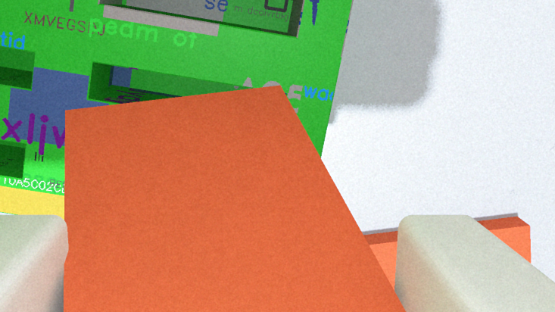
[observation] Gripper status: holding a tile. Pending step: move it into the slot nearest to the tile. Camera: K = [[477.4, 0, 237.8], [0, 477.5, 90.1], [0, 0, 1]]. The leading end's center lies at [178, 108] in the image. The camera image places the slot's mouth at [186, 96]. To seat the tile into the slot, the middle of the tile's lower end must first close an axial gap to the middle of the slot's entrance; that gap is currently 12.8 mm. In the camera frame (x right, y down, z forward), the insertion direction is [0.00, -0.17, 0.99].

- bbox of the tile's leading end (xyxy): [65, 84, 280, 134]
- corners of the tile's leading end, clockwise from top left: [65, 109], [280, 84], [276, 107], [70, 134]
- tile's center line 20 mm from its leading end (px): [201, 192]
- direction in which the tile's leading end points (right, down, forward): [-0.27, -0.61, 0.75]
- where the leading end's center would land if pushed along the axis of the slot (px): [186, 95]

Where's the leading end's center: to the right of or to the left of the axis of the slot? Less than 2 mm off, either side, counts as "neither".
neither

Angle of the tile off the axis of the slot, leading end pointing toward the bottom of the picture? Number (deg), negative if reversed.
-28

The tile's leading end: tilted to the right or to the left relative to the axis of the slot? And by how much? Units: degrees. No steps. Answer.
15° left

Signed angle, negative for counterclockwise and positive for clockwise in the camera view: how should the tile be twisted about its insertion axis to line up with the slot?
10°

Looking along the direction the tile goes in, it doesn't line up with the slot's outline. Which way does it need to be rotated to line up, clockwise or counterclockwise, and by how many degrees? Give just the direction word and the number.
clockwise 10
